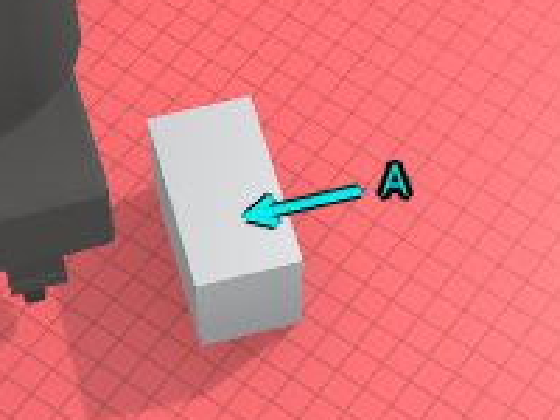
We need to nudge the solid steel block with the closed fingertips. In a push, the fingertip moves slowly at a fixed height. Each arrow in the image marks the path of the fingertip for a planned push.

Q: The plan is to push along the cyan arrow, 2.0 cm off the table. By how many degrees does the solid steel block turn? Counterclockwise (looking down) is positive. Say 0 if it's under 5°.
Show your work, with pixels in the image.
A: The push goes from [358, 190] to [249, 216].
In the image, it goes mostly left.
The center of mass is at [225, 221].
The push's line passes through the center of mass.
Pushing left, through the center of mass, slides it with almost no turn.
Answer: 0
